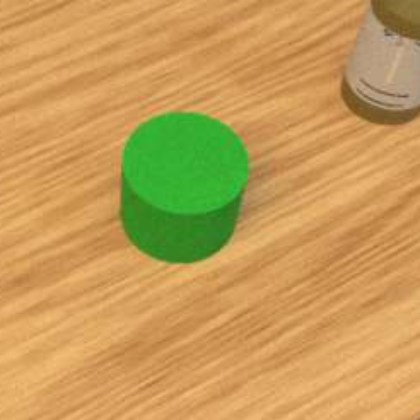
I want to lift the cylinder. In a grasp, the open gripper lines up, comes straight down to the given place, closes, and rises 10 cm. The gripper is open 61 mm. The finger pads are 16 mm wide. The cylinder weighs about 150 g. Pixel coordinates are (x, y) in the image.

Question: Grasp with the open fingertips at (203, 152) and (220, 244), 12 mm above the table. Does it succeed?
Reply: No
